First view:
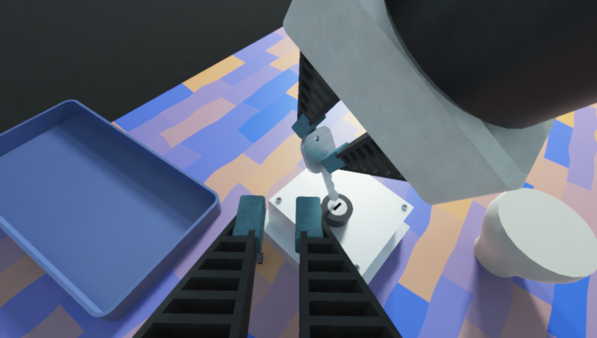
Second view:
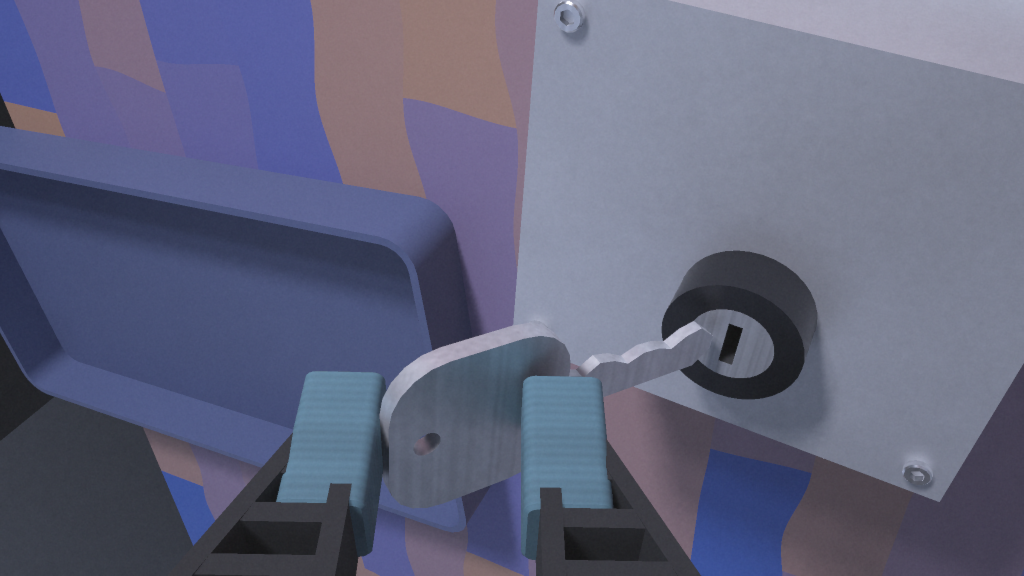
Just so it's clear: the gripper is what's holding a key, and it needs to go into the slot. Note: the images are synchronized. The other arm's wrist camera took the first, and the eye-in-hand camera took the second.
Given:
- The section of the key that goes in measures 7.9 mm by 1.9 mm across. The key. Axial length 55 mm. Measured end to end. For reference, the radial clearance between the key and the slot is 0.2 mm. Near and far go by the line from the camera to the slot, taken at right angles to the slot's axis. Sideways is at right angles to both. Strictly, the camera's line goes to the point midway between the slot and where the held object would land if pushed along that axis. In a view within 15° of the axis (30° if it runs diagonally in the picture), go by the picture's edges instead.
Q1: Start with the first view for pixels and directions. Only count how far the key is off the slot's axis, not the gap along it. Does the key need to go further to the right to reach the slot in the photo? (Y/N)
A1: Y
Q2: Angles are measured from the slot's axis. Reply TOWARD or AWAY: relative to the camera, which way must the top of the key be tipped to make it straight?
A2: TOWARD
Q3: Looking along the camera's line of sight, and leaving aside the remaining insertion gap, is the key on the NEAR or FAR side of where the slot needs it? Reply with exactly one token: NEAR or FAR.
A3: FAR
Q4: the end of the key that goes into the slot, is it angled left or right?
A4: right
